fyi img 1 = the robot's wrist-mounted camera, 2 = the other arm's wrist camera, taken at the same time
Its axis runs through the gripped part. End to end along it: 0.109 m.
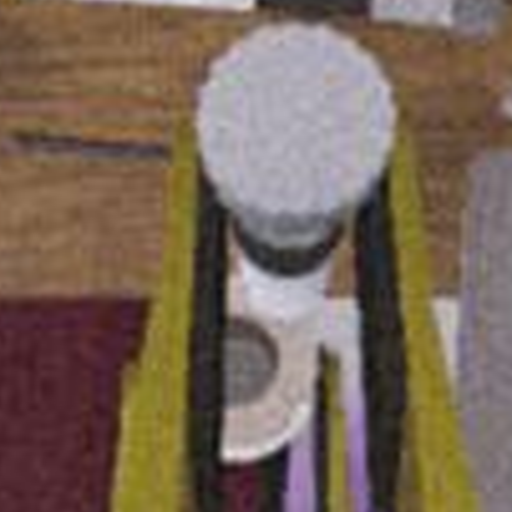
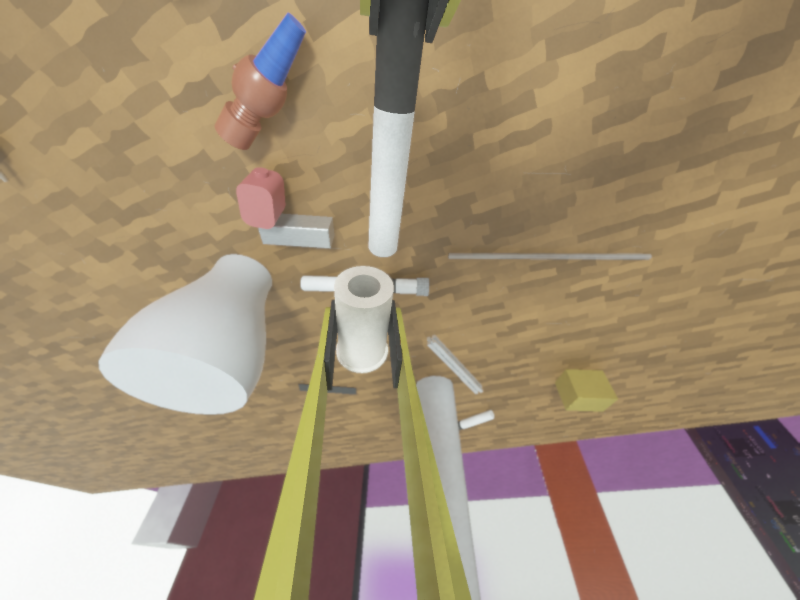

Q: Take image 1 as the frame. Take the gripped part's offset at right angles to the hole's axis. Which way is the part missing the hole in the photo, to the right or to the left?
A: It's missing it to the right.
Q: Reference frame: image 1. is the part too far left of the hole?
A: no
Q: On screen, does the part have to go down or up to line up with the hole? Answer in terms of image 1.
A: Down
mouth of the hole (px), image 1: x=232, y=361
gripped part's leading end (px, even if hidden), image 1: x=284, y=278
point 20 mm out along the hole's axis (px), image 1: x=228, y=352
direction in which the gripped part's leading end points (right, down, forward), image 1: [-0.14, 0.25, 0.96]
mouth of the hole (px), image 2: x=364, y=285
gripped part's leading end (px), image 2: x=382, y=248
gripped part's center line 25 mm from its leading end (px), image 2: x=387, y=196
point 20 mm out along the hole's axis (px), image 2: x=365, y=249
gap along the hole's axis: 12.0 mm
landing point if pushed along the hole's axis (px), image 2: x=380, y=269
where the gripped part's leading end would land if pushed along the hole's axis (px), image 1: x=283, y=287
